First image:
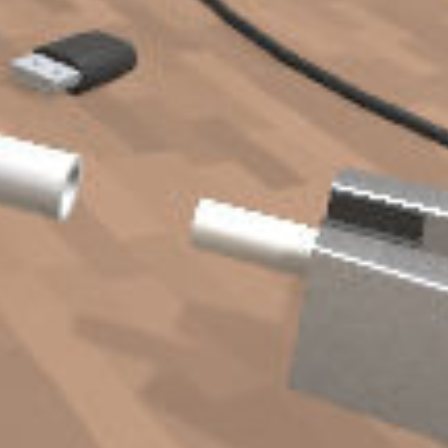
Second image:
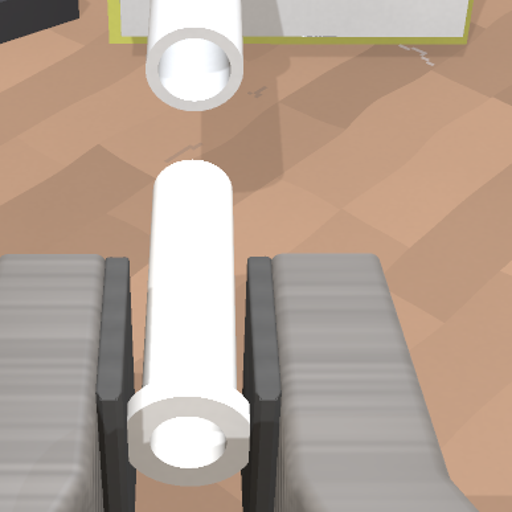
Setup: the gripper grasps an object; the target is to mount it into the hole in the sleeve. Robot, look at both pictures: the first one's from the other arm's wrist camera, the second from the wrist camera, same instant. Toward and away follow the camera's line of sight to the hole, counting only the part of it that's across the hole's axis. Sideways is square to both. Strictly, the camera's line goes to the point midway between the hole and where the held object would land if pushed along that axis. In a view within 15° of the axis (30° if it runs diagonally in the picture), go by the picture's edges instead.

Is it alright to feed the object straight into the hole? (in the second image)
Yes. It's lined up and straight, so slide it straight in.

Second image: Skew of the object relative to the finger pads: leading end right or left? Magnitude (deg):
1° right
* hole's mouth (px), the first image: x=70, y=188
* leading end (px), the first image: x=197, y=222
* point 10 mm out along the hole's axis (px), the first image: x=130, y=205
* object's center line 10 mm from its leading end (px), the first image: x=260, y=240
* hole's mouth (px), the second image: x=194, y=70
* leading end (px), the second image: x=192, y=192
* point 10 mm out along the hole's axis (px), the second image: x=193, y=125
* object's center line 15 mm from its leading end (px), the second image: x=190, y=304
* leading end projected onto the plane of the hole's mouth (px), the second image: x=194, y=69
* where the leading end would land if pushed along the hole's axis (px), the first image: x=71, y=188
